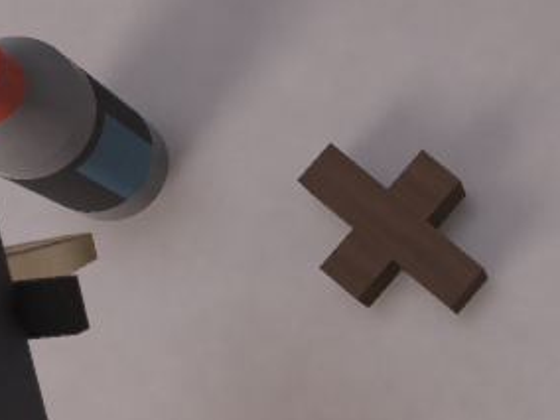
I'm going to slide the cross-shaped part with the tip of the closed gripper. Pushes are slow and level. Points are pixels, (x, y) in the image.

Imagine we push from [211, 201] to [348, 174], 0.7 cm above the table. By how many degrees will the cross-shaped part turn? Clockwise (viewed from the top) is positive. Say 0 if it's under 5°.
21

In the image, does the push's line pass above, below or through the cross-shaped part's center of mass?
Above it

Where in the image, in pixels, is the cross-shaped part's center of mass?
[395, 230]

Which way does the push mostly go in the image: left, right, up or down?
right
